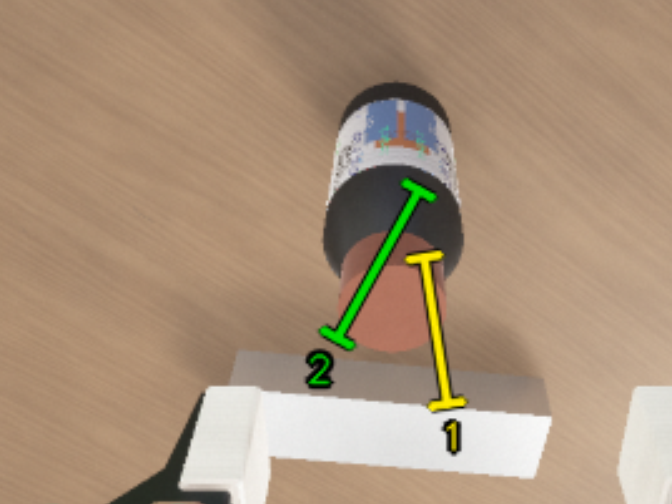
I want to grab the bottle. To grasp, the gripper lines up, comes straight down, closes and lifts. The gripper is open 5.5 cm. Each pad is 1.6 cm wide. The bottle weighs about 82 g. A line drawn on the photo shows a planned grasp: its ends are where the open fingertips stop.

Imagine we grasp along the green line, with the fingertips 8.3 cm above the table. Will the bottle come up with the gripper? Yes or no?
Yes
